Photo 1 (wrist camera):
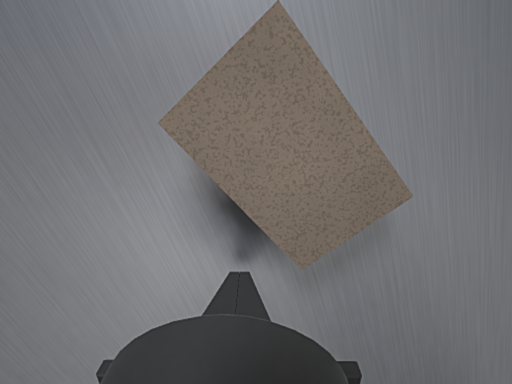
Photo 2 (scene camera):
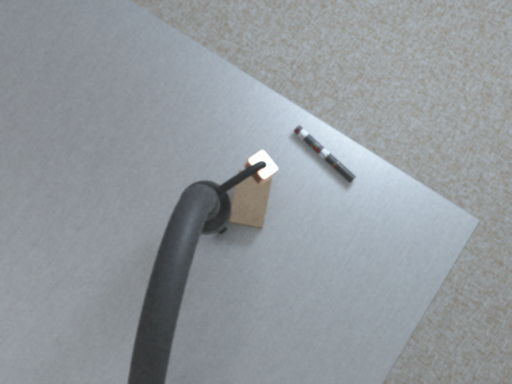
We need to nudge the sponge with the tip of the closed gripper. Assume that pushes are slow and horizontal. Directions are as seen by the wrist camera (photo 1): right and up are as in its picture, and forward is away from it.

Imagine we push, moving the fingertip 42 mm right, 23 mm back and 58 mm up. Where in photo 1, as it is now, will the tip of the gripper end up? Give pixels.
(320, 176)

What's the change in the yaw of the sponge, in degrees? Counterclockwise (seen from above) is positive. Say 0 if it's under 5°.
36

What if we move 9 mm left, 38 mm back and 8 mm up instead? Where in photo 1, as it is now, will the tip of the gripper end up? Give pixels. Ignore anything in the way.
(214, 288)

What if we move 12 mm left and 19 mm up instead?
(219, 244)

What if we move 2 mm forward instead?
(240, 275)

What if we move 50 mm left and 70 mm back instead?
(64, 351)
